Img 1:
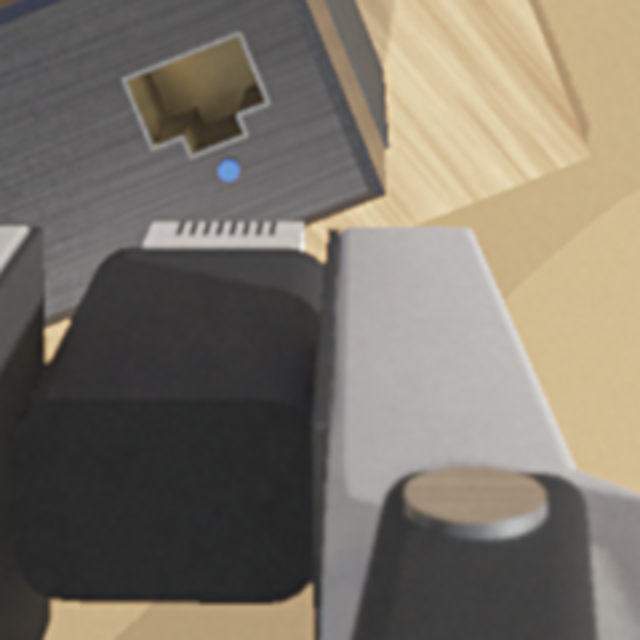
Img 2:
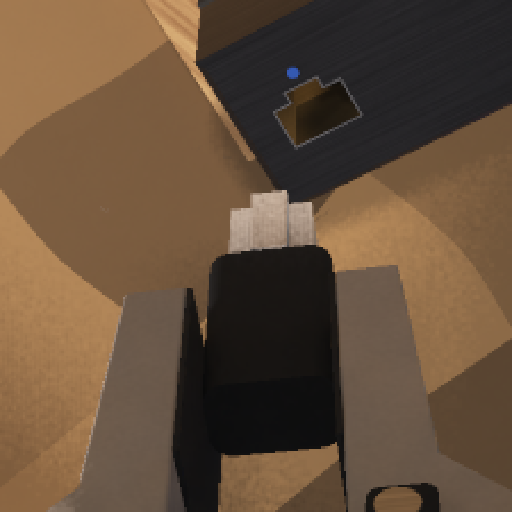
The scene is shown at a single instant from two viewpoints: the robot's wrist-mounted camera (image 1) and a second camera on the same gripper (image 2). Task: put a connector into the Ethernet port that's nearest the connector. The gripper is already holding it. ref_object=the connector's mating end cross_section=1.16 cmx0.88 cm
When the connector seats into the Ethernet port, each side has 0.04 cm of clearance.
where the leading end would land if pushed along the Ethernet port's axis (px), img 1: x=261, y=143
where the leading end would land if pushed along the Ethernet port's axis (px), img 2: x=275, y=89
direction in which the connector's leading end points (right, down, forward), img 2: [0.00, -0.61, 0.79]
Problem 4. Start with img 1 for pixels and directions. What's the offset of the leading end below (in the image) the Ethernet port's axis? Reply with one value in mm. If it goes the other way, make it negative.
5.3
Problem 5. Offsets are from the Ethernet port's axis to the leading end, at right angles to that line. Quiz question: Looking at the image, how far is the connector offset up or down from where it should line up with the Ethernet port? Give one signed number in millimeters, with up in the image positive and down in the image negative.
-5.3 mm
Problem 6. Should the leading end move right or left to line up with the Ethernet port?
left
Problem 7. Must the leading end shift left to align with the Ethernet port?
yes
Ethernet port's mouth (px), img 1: x=196, y=91
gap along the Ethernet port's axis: 43.5 mm
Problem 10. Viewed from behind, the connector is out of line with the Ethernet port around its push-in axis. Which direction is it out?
Clockwise
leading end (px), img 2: x=274, y=224
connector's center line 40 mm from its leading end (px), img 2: x=273, y=394
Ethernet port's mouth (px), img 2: x=317, y=113
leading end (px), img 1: x=229, y=264
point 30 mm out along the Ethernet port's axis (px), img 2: x=321, y=203
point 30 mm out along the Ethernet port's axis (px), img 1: x=162, y=157
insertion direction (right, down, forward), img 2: [0.00, -0.61, 0.79]
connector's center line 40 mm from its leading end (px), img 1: x=175, y=468
